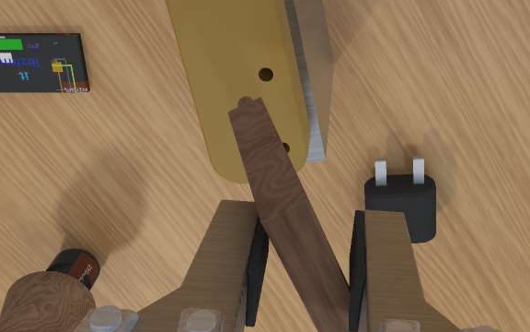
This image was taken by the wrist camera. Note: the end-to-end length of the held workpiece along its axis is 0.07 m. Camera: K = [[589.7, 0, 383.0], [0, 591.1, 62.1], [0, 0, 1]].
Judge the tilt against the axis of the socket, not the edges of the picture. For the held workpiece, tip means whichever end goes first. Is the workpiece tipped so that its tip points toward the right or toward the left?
Its tip points toward the left.
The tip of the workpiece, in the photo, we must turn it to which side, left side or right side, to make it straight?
right
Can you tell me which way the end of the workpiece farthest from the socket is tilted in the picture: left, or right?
Right
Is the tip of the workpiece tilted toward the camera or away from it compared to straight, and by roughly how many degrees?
Away from the camera, 8°
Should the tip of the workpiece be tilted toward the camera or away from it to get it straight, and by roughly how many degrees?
Toward the camera, 8°
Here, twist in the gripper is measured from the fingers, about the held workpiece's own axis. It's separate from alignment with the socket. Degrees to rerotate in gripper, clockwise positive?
+26°
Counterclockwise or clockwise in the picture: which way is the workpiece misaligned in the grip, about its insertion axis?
counterclockwise
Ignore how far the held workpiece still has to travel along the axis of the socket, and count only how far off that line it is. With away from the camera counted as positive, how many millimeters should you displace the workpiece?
3 mm
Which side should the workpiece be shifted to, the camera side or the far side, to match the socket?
The far side, 3 mm.
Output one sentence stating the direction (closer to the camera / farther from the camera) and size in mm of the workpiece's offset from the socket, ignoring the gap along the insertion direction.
The workpiece is 3 mm closer to the camera.
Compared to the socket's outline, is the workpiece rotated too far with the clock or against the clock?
against
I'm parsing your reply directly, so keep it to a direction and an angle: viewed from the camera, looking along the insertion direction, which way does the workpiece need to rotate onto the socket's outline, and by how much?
clockwise 11°
